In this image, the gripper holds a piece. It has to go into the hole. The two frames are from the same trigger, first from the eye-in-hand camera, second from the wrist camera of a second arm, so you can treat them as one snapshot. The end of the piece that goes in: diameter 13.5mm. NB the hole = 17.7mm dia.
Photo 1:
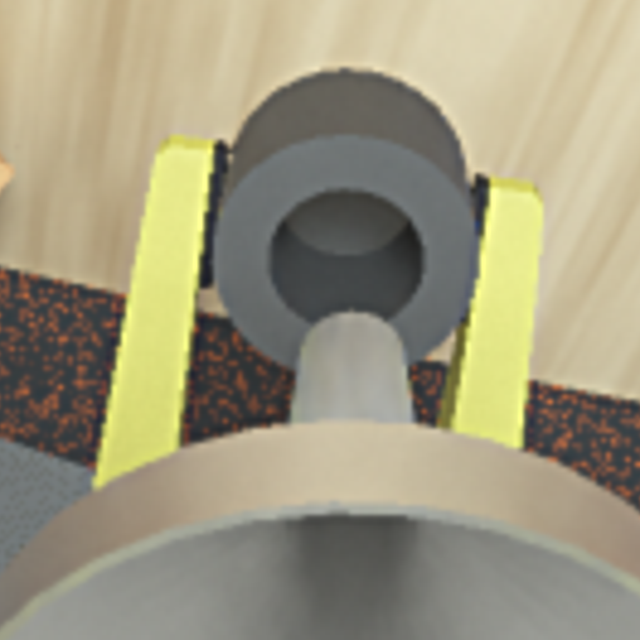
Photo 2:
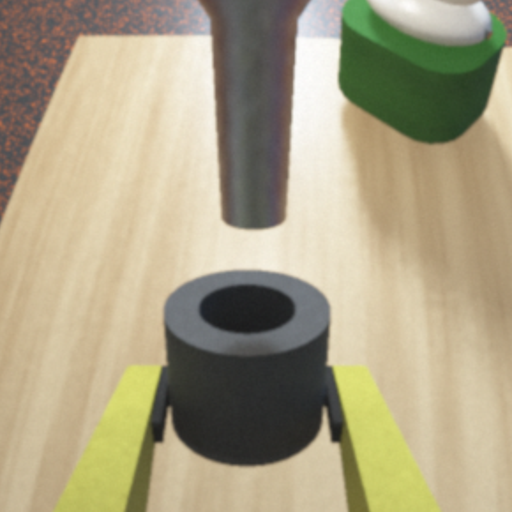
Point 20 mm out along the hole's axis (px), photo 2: (247, 205)
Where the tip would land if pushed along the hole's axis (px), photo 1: (352, 284)
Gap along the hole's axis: 19.1 mm
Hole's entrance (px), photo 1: (346, 261)
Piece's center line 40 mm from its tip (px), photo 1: (351, 567)
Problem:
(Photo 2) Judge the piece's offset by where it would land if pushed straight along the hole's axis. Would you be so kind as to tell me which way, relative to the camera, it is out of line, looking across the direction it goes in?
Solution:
Toward the camera
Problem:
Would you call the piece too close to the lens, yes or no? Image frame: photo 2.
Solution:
Yes
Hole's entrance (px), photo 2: (247, 307)
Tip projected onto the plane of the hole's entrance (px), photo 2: (253, 315)
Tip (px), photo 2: (253, 217)
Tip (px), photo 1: (352, 358)
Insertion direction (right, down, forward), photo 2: [0.00, 0.96, 0.28]
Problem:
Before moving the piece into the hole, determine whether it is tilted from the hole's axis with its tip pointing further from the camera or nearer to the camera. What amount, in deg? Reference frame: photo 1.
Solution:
0 degrees
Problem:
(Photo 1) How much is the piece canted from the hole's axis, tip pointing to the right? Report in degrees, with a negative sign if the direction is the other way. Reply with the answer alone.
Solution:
0
